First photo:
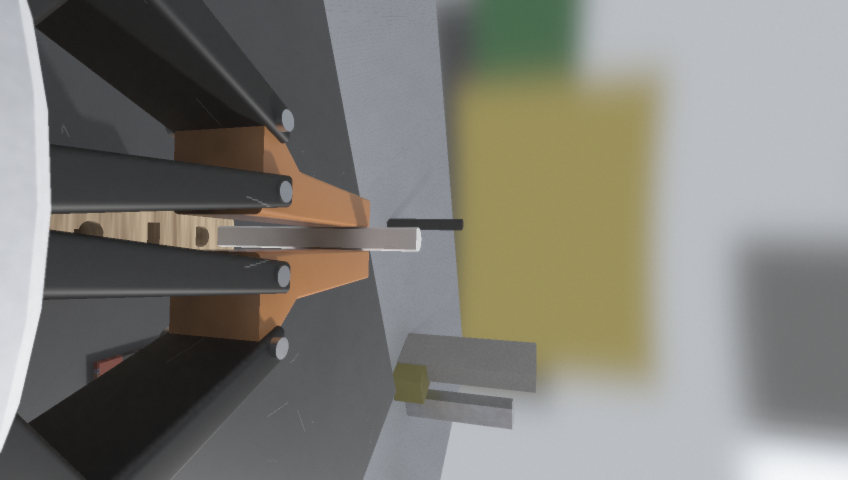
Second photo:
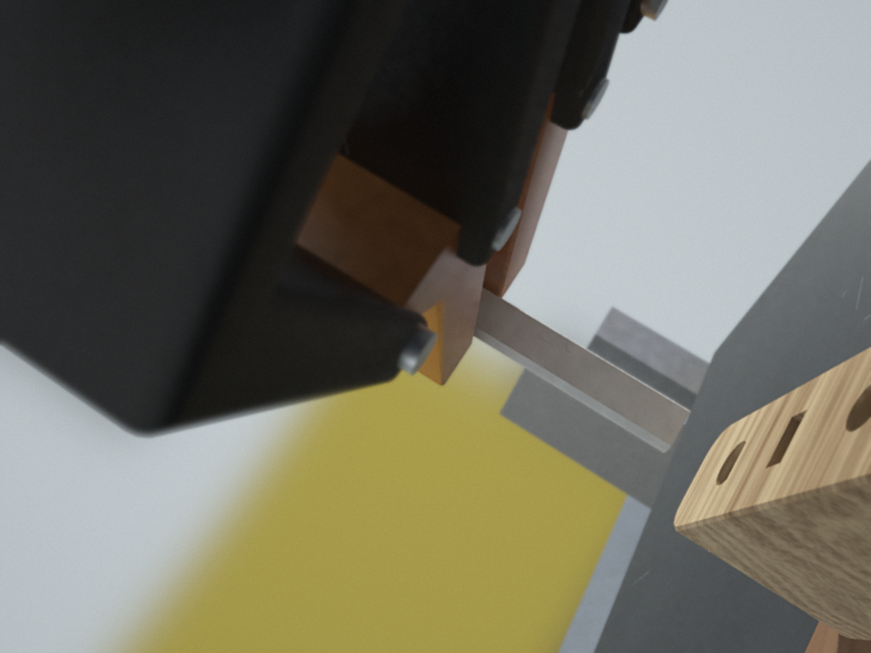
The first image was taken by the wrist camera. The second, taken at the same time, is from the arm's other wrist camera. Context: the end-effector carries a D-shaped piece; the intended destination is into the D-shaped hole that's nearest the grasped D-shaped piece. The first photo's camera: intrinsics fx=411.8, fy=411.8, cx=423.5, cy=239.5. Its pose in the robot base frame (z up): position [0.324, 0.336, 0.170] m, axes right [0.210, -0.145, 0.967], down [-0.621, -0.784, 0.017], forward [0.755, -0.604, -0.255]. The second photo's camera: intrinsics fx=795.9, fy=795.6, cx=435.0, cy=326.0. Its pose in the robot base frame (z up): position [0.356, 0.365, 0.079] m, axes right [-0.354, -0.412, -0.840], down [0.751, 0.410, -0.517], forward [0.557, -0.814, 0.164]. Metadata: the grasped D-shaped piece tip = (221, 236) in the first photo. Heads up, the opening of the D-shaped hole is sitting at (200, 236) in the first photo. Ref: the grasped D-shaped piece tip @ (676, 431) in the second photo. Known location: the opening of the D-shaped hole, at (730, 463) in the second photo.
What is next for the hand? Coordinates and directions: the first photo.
It's lined up and straight, so guide it straight in.
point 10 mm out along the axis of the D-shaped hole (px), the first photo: (223, 236)
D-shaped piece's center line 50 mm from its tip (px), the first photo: (346, 238)
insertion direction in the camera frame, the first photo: [-0.97, -0.02, 0.25]
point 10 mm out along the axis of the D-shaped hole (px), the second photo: (672, 428)
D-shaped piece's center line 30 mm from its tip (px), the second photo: (511, 331)
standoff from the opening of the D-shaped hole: 9.2 mm
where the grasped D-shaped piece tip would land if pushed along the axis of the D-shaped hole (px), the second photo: (730, 464)
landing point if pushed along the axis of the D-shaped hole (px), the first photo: (201, 235)
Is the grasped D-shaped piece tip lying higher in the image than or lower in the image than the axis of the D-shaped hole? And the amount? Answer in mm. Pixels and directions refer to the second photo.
lower, 0.2 mm
